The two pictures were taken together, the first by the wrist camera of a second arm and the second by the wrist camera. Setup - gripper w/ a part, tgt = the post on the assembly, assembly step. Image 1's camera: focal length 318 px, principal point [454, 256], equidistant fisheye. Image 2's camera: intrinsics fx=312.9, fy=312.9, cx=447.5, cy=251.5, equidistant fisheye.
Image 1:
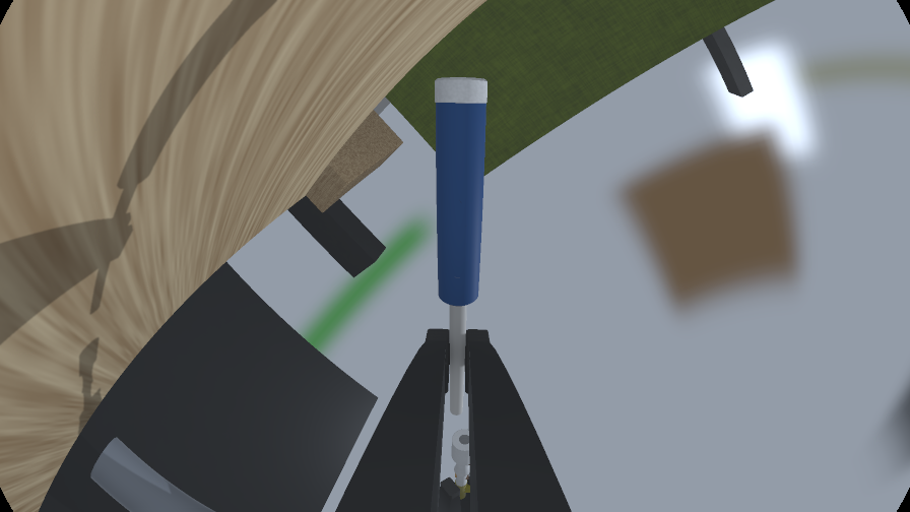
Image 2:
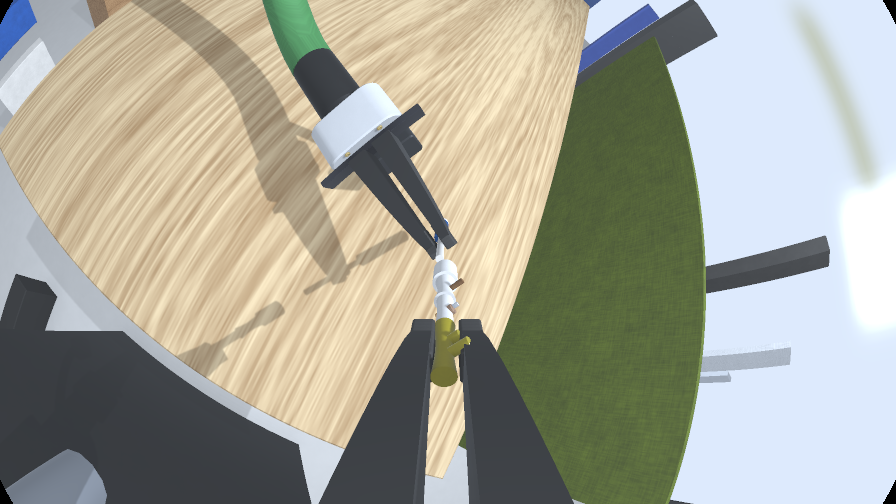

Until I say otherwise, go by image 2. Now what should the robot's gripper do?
Move the part 4.0 mm left and 2.5 mm away from the camera. Then push it straight on.
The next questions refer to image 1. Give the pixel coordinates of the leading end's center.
[464, 439]
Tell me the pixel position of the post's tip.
[456, 410]
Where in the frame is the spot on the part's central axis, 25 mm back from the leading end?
[463, 458]
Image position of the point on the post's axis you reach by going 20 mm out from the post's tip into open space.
[455, 431]
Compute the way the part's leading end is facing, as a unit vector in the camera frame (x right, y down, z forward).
[0.01, -0.87, -0.48]
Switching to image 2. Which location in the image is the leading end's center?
[445, 270]
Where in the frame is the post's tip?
[439, 259]
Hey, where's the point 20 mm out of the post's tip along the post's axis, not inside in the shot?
[438, 268]
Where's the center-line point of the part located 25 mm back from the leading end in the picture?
[445, 286]
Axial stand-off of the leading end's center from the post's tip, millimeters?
29.4 mm
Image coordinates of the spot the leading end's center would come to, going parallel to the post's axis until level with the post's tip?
[445, 255]
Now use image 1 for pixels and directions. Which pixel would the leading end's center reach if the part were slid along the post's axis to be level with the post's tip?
[466, 409]
